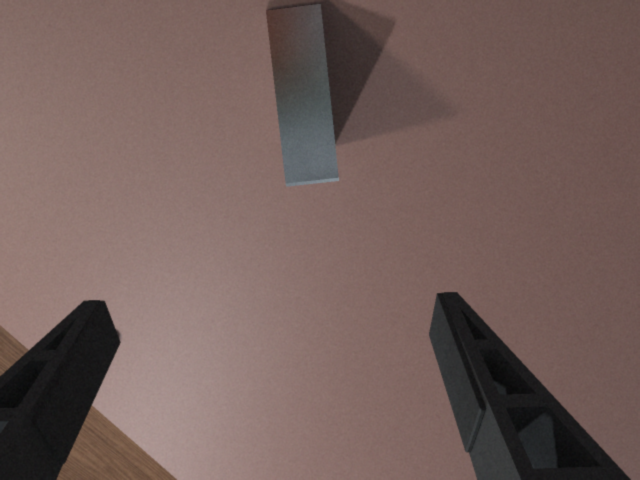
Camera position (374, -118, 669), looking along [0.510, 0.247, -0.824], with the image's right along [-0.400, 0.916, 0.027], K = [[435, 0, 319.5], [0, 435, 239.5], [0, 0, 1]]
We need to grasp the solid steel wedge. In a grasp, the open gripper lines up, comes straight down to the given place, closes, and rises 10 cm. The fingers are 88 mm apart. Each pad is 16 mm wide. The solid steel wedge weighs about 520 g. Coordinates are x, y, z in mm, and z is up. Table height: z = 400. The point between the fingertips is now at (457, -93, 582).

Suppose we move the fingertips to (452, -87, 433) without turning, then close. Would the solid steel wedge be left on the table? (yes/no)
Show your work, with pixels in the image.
Open fingertips: (223, 124) and (381, 122)
Their height above the table: 33 mm
Way in: clear.
The fingers overlap it by 7 mm from their tips.
Width at the pads: 30 mm
Once gripped, the pads press on it about 5° from head-on.
Weight: about 520 g
Center of mass: (305, 113), 4 mm horizontally from the middle of where it's gripped
The pads can hold that.
Answer: no

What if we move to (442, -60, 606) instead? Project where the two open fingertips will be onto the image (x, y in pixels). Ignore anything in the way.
(232, 395) and (610, 384)
